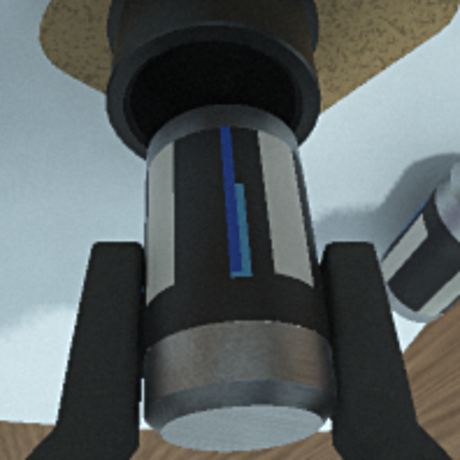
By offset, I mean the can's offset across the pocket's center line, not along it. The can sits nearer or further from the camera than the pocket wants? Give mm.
Further, 6.8 mm.
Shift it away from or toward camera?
Toward
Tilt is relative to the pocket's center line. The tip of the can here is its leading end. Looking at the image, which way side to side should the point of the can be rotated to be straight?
Right
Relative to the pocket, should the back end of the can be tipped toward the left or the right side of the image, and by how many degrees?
Toward the left side, 3 degrees
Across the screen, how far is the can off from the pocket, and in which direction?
1.3 mm to the right
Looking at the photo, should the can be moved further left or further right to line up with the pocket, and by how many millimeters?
Further left, 1.3 mm
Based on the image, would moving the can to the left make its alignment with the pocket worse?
No
